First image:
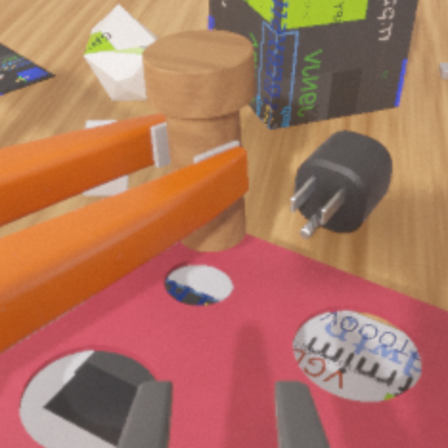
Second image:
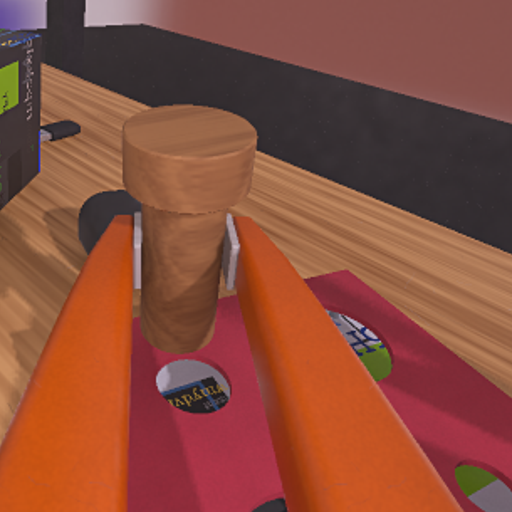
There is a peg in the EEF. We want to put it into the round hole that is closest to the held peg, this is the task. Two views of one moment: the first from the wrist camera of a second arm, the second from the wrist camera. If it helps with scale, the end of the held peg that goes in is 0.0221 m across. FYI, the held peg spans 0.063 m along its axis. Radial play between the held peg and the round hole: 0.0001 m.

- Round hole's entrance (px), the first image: [198, 282]
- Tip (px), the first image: [212, 231]
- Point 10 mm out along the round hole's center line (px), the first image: [199, 258]
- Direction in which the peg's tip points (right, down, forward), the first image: [0.06, 0.85, 0.52]
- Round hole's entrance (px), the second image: [193, 382]
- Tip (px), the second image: [177, 324]
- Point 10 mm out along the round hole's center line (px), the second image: [199, 356]
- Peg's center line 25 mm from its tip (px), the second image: [181, 258]
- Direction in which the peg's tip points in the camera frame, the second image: [-0.01, 0.87, 0.50]
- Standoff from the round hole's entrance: 13.0 mm
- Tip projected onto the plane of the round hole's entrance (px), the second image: [171, 357]
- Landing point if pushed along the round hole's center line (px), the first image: [210, 262]
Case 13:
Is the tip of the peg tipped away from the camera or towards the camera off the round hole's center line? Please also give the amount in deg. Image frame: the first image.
2.3° towards
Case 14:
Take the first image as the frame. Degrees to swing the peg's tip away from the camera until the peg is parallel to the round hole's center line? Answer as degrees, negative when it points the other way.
2.3
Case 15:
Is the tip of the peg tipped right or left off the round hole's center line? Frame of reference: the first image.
Right
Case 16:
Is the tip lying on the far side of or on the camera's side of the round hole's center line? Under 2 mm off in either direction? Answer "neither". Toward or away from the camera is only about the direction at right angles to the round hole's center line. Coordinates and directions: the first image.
Far side
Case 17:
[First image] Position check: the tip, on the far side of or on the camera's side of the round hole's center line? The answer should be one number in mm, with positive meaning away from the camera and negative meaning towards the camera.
10.3
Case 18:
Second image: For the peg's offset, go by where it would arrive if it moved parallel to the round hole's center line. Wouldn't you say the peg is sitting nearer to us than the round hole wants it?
No
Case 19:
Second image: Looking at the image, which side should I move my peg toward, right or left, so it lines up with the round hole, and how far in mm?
Right, 7.9 mm
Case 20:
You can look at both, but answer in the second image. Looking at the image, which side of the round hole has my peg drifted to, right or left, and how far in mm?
Left, 7.9 mm
